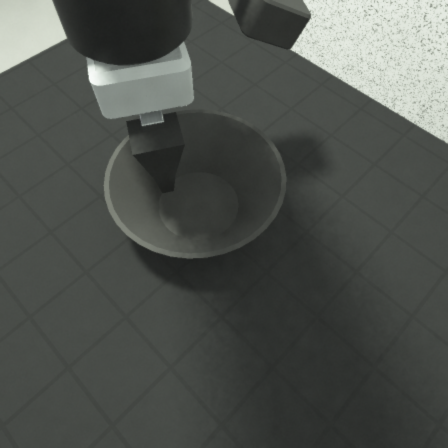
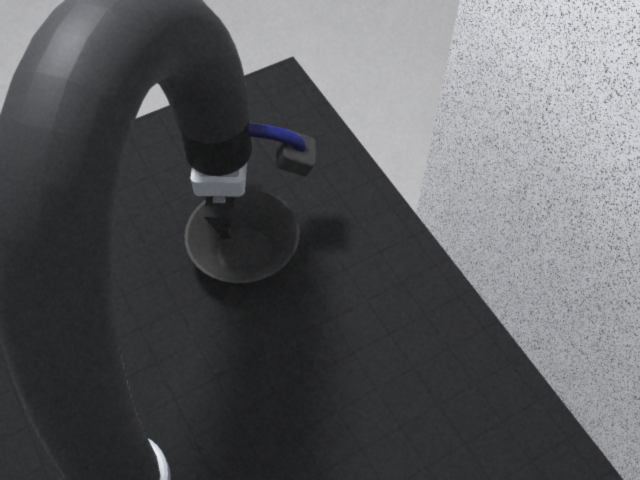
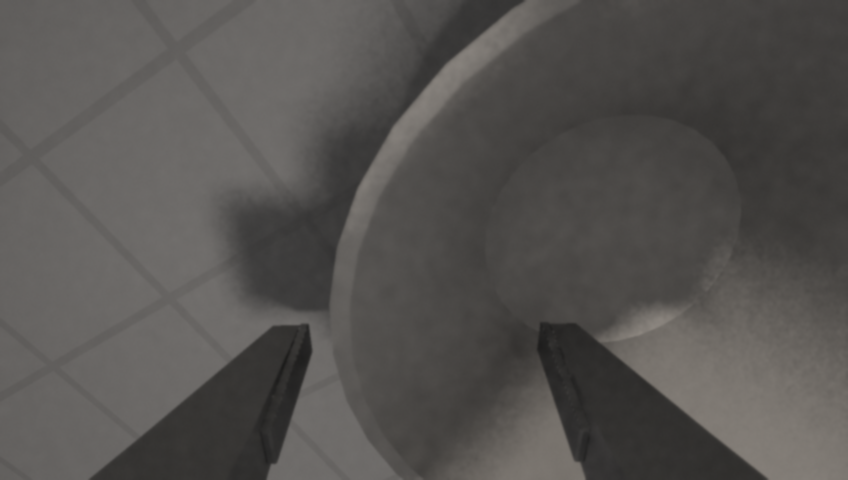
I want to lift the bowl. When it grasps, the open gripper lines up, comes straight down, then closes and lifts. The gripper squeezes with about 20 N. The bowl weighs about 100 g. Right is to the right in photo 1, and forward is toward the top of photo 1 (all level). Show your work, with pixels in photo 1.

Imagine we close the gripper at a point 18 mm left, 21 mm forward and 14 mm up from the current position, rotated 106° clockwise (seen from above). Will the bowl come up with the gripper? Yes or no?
Open fingertips: (103, 124) and (173, 125)
Their height above the table: 28 mm
Way in: a finger hits the bowl at (173, 112).
Answer: No
